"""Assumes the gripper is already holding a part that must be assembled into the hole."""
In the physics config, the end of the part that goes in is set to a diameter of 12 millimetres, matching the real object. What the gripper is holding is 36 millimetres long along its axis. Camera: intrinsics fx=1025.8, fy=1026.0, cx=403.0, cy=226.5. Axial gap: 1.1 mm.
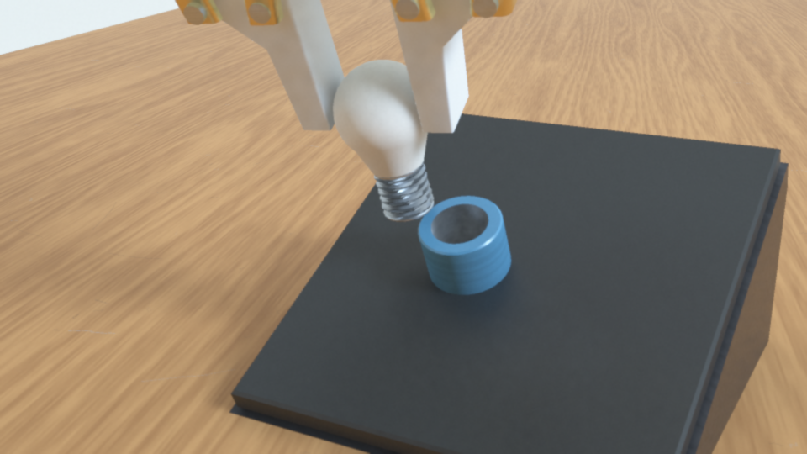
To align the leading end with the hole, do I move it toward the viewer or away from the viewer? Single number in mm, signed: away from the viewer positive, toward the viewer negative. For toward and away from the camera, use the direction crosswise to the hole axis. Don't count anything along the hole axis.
-8.0
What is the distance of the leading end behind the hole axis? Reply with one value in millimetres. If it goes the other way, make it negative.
8.0
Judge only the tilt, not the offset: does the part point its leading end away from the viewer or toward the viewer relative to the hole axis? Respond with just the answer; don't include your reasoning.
Toward
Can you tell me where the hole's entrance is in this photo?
(459, 223)
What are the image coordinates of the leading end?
(409, 209)
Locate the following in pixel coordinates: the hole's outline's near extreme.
(465, 242)
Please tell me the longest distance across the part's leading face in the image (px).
50
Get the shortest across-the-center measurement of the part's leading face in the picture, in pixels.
25
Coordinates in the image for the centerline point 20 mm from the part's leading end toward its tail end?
(388, 132)
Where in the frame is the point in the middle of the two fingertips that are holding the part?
(385, 112)
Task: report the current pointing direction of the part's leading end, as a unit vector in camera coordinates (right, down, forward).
[0.23, 0.83, 0.50]
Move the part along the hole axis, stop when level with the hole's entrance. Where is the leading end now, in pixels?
(410, 212)
